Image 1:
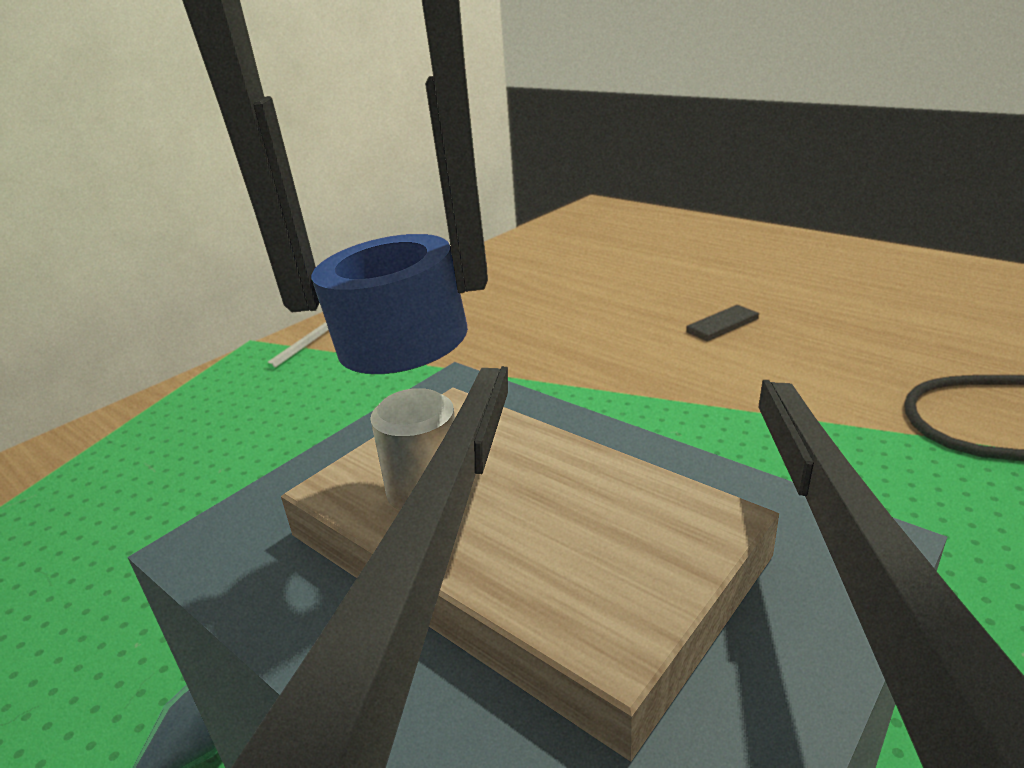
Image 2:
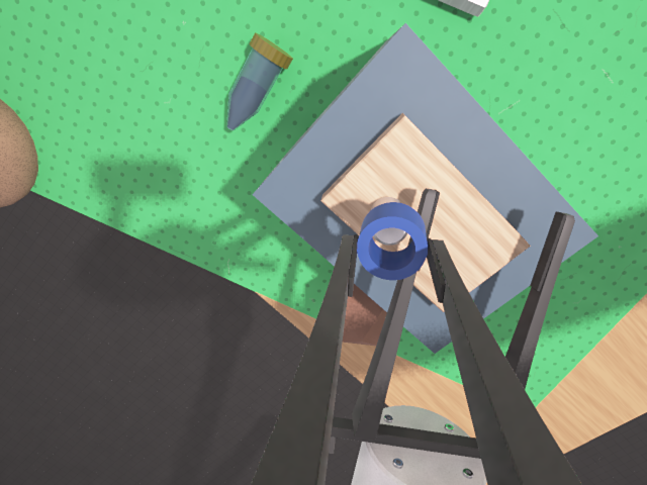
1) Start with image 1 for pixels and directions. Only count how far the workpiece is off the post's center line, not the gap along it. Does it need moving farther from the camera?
No.
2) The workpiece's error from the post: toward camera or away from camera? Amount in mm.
Away from camera, 3.6 mm.
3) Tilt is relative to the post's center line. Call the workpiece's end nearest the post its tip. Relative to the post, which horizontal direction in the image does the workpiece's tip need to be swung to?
Left
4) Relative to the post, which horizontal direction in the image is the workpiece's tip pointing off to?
Right
